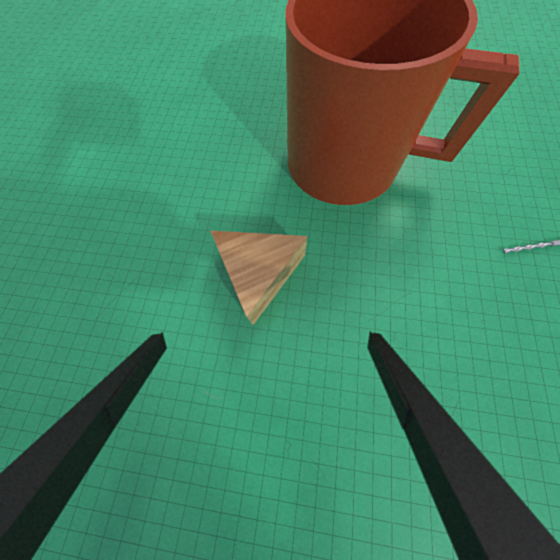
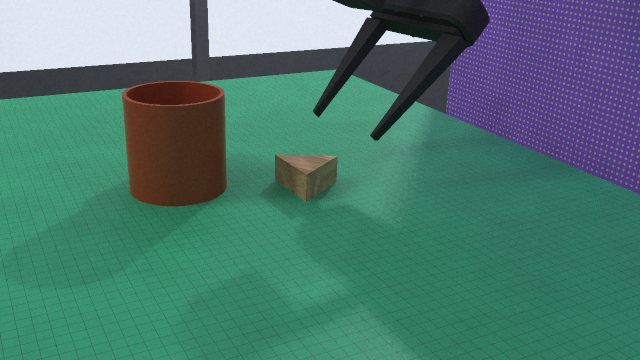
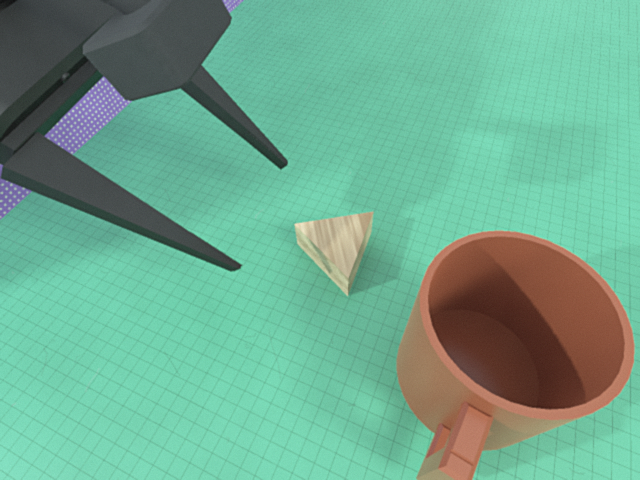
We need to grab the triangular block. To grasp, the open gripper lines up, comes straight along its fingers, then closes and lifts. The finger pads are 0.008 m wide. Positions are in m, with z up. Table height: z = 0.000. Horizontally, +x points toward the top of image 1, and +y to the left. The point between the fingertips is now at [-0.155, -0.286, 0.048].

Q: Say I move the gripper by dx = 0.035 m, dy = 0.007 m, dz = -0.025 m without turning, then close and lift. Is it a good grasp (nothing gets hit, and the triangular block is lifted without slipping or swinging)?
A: No.
